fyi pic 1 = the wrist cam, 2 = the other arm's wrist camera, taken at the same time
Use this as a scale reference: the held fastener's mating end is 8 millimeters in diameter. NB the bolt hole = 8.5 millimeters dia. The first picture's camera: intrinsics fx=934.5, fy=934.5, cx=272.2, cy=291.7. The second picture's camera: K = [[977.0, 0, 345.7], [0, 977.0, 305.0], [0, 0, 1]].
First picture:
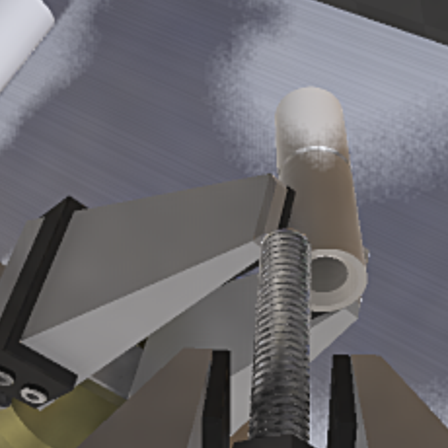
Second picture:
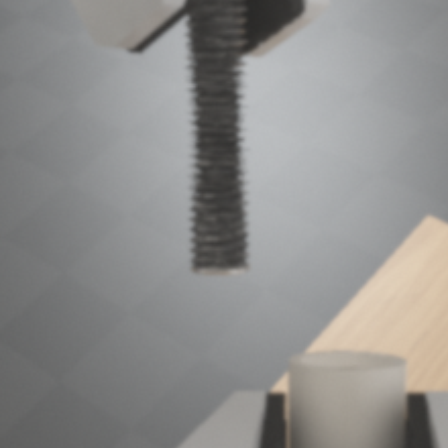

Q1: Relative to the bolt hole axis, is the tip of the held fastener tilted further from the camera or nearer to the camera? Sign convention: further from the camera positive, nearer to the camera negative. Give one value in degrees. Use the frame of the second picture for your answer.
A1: 4
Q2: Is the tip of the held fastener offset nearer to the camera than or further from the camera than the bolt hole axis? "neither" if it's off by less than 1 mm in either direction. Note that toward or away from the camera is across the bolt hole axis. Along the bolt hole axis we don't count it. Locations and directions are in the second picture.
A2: further
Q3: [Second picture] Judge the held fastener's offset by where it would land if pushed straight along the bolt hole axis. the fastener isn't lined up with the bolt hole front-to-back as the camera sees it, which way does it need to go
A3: forward, toward the camera
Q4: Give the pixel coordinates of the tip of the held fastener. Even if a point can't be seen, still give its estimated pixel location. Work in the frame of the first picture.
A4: (285,246)
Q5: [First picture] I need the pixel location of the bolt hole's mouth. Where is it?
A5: (324,281)
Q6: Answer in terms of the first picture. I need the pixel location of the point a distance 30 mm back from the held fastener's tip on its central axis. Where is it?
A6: (280,399)
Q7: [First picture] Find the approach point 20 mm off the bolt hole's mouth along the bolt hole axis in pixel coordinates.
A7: (332,365)
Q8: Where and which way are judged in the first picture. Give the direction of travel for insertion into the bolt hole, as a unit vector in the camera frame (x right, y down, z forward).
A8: [-0.02, -0.68, 0.74]
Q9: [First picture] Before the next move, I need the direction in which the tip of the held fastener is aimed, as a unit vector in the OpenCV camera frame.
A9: [0.03, -0.71, 0.71]
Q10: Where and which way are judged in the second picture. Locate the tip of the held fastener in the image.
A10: (220,270)
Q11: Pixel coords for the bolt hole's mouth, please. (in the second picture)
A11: (348,359)
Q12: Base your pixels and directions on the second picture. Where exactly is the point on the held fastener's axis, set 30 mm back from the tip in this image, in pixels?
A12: (215,34)
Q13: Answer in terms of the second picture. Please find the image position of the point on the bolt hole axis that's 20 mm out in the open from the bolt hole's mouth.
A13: (350,199)
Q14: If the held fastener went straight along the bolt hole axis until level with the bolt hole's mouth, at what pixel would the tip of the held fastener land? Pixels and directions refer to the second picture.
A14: (220,349)
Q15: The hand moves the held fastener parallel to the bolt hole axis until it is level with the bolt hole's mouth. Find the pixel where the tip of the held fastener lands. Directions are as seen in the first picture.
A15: (283,205)
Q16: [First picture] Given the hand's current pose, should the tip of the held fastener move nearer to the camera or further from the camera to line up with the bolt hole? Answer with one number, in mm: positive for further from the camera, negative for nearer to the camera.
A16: 17.3
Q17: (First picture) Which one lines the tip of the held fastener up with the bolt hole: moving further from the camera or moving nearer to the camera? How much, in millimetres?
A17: further, 17.3 mm
